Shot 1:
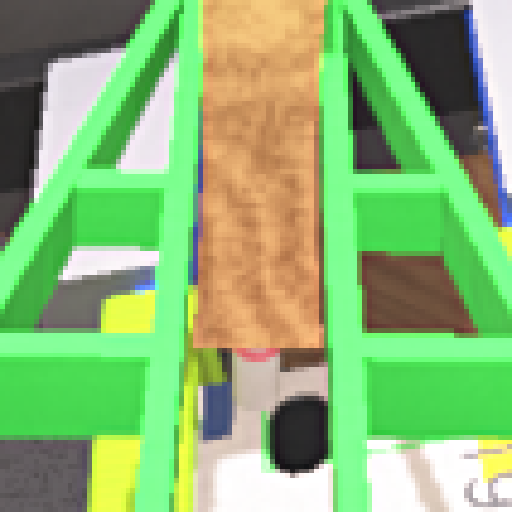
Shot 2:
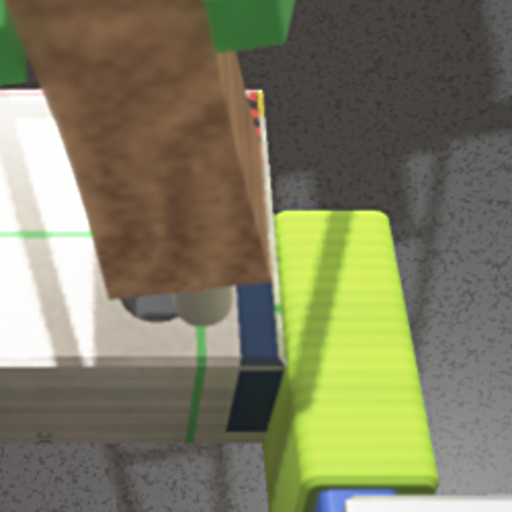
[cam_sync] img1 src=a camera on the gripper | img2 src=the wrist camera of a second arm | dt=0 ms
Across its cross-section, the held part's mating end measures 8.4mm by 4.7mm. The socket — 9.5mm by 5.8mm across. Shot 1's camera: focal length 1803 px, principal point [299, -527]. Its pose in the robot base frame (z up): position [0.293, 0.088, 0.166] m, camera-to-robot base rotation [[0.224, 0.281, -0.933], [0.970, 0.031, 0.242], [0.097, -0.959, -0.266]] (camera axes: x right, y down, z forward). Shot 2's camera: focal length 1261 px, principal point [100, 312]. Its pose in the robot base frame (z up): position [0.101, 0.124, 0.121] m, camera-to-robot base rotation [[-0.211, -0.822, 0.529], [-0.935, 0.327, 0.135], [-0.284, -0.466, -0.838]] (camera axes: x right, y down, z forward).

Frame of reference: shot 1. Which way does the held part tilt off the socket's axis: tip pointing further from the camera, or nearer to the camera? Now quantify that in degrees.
3° further
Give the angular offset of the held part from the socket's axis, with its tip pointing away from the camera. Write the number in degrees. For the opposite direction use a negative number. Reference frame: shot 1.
3
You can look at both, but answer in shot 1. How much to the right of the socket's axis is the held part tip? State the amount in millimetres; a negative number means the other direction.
-2.9
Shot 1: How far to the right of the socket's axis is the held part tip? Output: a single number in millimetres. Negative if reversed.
-2.9
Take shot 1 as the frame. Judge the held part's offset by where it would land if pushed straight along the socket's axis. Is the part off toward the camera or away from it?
away
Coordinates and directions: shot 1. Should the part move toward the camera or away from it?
toward
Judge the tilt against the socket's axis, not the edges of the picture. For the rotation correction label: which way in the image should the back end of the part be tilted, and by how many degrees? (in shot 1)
Left, 12°
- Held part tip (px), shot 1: [256, 379]
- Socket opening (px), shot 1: [300, 433]
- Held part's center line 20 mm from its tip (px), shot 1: [258, 203]
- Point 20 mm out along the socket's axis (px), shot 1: [258, 259]
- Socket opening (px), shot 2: [155, 270]
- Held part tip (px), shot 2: [203, 283]
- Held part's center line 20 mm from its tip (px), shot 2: [161, 130]
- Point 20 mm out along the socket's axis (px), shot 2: [167, 121]
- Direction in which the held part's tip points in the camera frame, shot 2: [0.21, 0.48, 0.85]
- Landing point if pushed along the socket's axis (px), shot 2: [200, 307]
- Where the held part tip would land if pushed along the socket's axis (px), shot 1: [264, 411]
